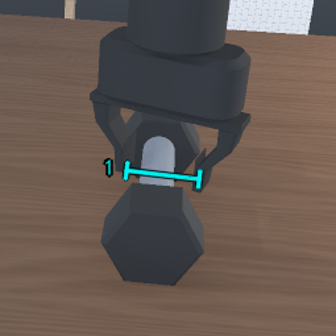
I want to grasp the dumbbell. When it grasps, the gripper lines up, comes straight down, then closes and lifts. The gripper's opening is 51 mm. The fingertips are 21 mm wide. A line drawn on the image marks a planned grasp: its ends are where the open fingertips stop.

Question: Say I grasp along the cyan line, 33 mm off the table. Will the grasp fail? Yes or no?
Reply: Yes
